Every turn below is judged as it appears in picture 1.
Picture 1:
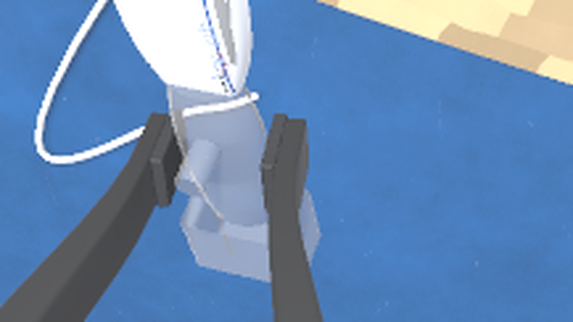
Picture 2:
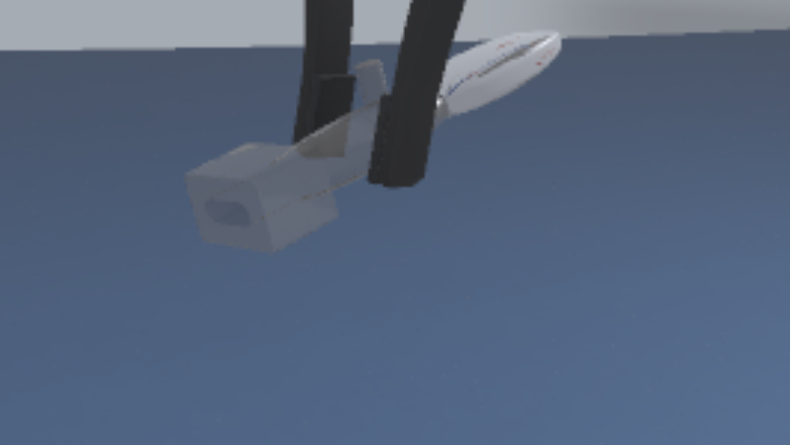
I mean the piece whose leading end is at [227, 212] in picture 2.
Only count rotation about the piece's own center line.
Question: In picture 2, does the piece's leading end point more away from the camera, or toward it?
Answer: Toward

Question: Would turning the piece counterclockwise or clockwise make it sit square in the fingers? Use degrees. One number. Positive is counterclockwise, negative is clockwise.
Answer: 13
